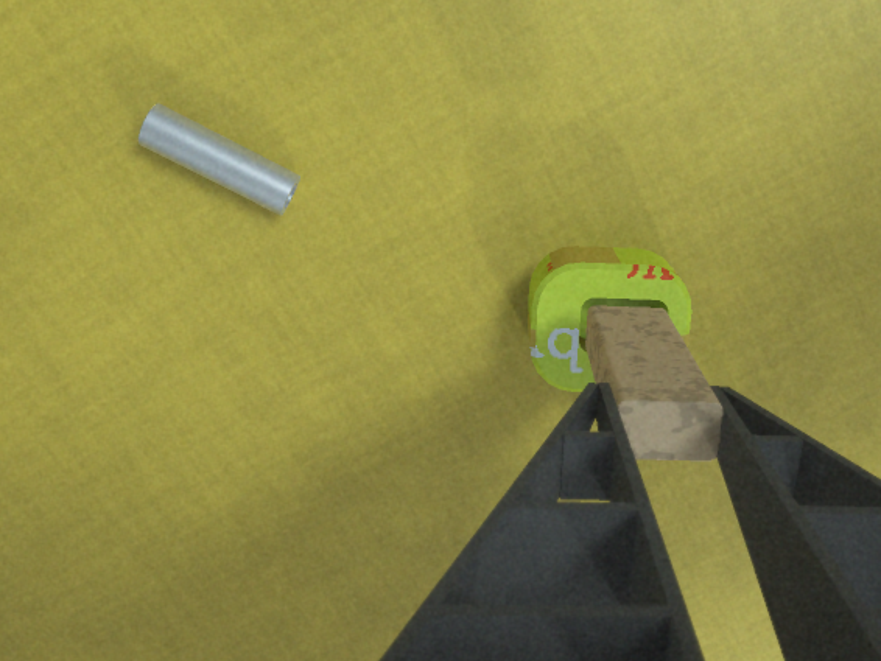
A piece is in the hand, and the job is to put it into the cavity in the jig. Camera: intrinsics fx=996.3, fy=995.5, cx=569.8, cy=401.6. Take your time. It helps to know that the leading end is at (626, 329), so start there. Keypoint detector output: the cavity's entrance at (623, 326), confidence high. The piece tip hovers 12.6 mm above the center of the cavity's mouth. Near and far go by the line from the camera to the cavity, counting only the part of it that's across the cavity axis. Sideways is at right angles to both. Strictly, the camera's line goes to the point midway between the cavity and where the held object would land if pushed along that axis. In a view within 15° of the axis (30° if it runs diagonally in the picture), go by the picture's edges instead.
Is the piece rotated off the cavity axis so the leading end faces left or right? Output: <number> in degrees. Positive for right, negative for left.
0
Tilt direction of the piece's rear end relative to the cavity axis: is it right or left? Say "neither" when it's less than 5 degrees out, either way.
neither
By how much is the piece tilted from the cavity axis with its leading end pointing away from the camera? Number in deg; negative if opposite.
0
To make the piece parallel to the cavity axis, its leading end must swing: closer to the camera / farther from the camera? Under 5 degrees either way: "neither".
neither
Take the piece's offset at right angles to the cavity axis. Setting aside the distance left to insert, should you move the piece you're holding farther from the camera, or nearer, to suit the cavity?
Farther
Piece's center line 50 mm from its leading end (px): (665, 424)
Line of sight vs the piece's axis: 18 degrees
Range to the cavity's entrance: 21.1 cm
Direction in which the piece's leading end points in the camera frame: [-0.07, -0.35, 0.93]
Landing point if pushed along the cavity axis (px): (618, 312)
